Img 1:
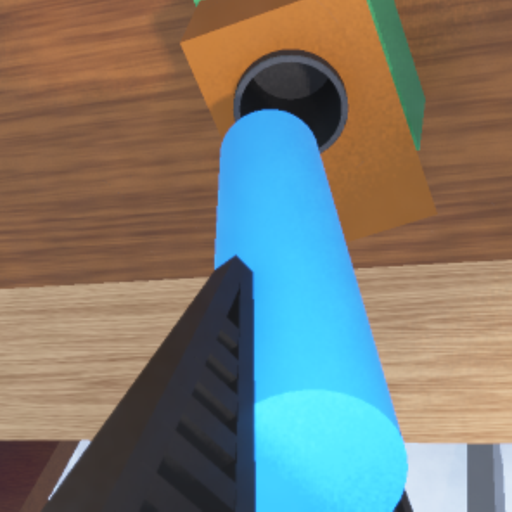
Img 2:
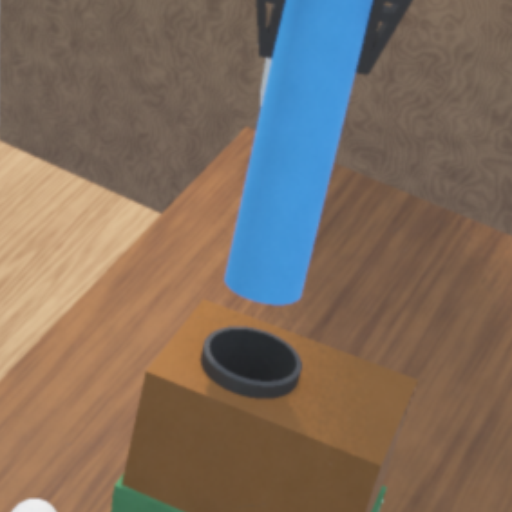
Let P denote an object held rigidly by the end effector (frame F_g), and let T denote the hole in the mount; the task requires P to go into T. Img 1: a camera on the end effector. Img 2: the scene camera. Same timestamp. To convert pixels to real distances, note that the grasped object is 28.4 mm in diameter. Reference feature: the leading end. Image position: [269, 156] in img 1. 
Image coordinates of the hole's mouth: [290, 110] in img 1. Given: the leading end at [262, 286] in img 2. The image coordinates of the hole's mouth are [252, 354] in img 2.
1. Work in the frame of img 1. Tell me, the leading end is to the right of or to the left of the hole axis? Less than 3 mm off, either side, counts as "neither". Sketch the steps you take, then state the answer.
Leading end at [269, 156], hole at [290, 110]
Gap along the axis ≈ 33.5 mm
Pushed straight in, it lands at [272, 111]
Its miss has a component of 18.6 px to the left
Scale that way ≈ 3.02 px/mm
Offset = 18.6 / 3.02 = 6.2 mm
So: Left

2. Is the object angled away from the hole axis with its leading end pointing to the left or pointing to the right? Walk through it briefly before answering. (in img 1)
Leading end at [269, 156]
50 mm back along its center line: [279, 239]
If it were straight, that would be at [263, 254]
The difference has a component of 15.2 px to the right
At about 4.44 px/mm, that's 15.2 / 4.44 = 3.4 mm
Its rear end leans asin(3.4 / 50) = 4° that way, so its leading end points to the left
So: Left

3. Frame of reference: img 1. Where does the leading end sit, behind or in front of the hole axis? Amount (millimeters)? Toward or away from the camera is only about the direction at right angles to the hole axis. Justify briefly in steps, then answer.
Img 1: leading end at [269, 156], hole at [290, 110]
Img 2: leading end at [262, 286], hole at [252, 354]
Let g be the gap along the axis, d the offset away from img 1's camera, and s the offset to the right in img 1
s ≈ -6.2 mm
In img 1 it looks 13.3 mm out along the axis: 0.39 g + 0.92 d + 0.03 s = 13.3
In img 2 it looks 25.0 mm out along the axis: 0.84 g - 0.29 d + 0.46 s = 25.0
Solving: g = 33.3 mm, d = 0.5 mm
So: Behind, 0.5 mm

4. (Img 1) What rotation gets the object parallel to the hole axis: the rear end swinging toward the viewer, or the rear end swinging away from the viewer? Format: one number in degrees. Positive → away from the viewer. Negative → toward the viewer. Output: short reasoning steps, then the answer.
If it were straight, the object would be seen about 26° from end-on
It's seen about 22° from end-on
Its rear end leans 26 - 22 = 4° toward the viewer, so its leading end points away from the viewer
So: +4
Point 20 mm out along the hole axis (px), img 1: [290, 135]
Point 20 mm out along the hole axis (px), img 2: [264, 311]
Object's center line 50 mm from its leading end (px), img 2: [291, 159]
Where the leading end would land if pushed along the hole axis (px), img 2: [243, 360]
